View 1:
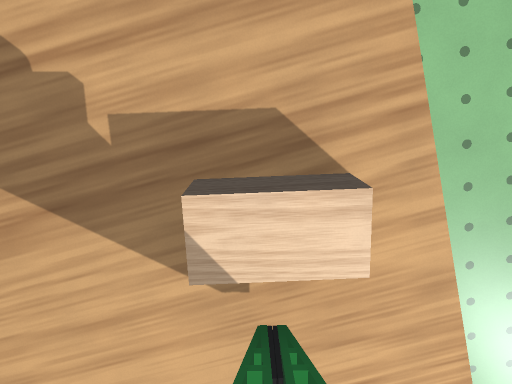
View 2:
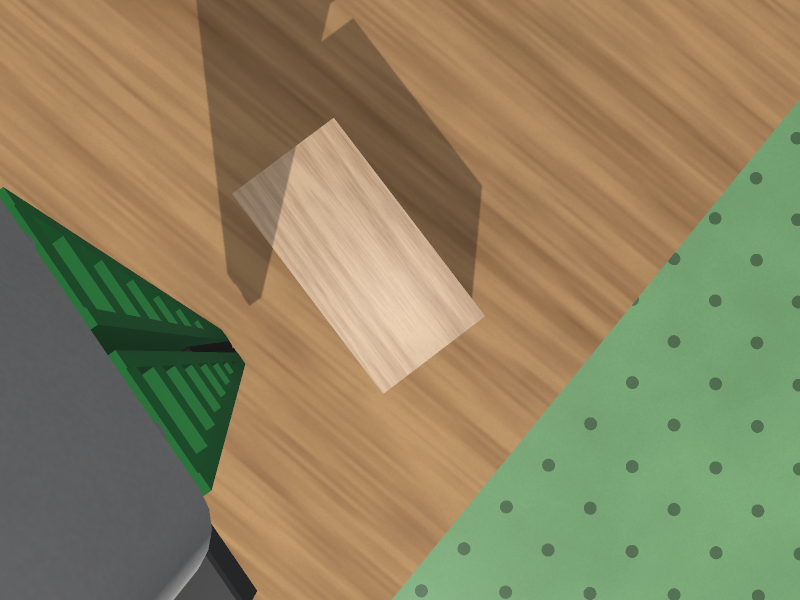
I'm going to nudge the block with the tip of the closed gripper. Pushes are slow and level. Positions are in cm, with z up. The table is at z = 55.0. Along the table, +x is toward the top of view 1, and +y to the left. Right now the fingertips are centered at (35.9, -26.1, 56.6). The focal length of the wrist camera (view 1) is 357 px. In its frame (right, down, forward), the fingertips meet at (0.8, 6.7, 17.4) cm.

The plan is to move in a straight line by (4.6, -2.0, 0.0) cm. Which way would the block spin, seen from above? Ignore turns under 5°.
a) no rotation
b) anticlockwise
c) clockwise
b
